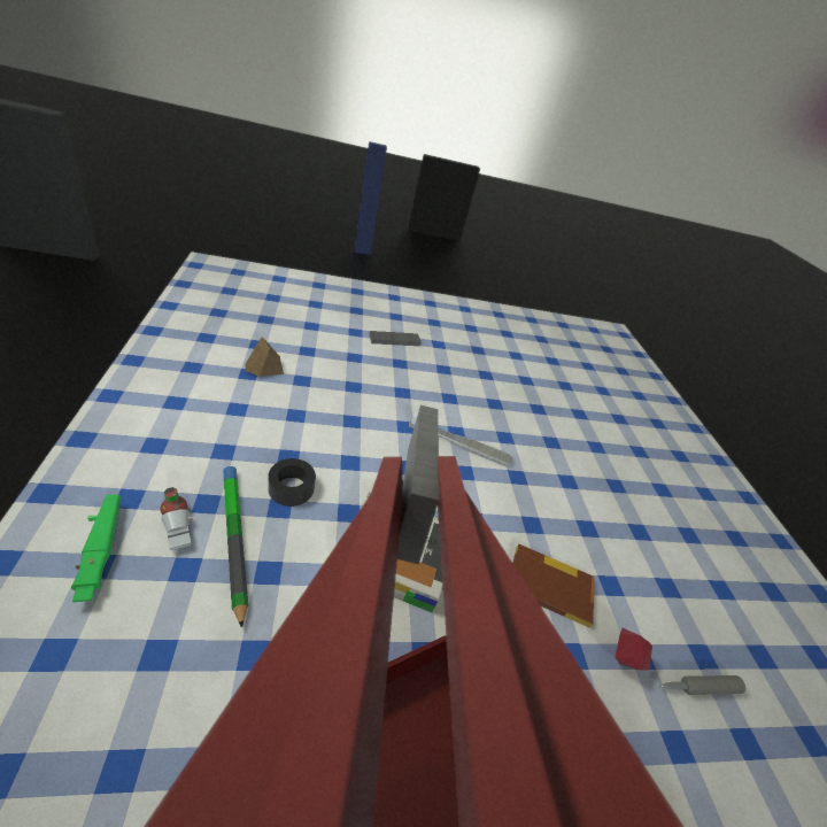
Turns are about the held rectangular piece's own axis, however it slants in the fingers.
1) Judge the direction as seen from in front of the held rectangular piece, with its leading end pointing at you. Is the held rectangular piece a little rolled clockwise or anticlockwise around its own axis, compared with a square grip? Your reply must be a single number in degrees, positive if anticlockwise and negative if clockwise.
+15
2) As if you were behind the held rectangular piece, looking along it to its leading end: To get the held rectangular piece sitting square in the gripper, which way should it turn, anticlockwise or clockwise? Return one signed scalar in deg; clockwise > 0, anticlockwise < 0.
-15
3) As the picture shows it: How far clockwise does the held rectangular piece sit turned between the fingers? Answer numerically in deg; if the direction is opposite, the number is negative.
+15
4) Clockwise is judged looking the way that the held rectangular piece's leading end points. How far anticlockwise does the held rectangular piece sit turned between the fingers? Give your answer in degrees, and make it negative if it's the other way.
-15
